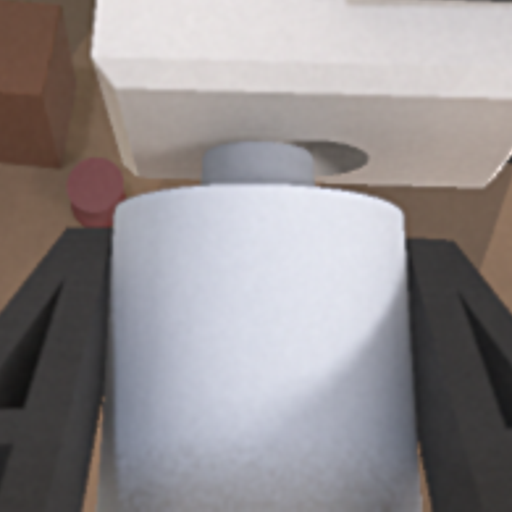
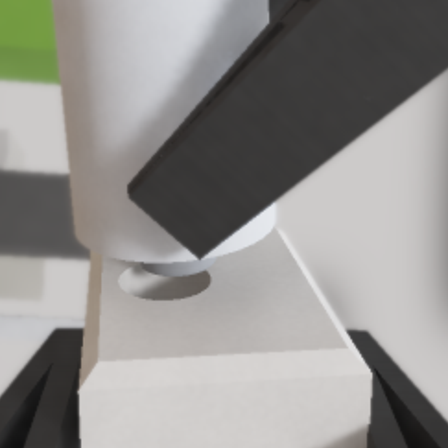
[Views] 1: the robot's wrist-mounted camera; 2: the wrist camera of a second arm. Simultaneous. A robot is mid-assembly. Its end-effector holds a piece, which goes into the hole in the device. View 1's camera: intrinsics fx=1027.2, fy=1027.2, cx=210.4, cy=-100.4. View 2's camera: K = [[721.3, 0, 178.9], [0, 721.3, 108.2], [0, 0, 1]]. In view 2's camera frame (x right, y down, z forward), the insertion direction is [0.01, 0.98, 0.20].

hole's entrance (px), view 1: (307, 159)
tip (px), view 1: (257, 155)
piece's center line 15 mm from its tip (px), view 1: (257, 328)
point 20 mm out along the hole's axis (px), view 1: (311, 390)
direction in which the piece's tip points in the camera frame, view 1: [0.02, -0.88, 0.47]
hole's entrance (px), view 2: (164, 279)
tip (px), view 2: (177, 259)
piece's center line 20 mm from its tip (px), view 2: (167, 111)
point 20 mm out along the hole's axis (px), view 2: (162, 123)
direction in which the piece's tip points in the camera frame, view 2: [0.06, 0.97, 0.22]
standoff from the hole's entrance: 0.4 mm
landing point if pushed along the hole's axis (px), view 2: (177, 262)
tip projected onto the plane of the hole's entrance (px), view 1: (257, 151)
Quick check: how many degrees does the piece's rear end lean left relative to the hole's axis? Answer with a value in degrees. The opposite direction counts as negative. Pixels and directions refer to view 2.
+3
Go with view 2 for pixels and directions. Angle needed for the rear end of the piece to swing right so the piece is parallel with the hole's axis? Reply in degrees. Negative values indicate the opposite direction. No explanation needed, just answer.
+3
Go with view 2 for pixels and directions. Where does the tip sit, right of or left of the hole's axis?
right
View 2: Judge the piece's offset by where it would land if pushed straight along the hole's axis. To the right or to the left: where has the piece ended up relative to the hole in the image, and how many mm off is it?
To the right, 1.7 mm
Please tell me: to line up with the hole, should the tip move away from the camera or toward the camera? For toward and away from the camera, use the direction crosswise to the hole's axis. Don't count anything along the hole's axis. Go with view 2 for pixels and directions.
toward
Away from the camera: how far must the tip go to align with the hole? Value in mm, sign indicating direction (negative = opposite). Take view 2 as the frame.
-5.0
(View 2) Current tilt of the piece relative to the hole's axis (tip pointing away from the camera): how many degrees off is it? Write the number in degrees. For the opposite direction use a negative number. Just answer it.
+1
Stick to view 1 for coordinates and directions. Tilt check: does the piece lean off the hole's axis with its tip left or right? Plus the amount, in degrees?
1° left
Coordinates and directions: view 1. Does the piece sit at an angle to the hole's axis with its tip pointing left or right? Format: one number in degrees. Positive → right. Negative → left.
-1
